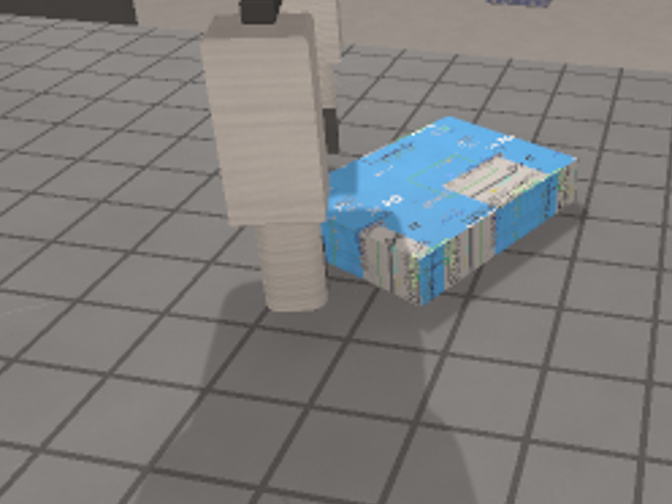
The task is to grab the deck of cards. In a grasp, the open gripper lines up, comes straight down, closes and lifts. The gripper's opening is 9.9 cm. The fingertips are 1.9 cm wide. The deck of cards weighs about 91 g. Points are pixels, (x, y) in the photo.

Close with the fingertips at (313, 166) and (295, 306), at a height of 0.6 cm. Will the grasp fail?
Yes
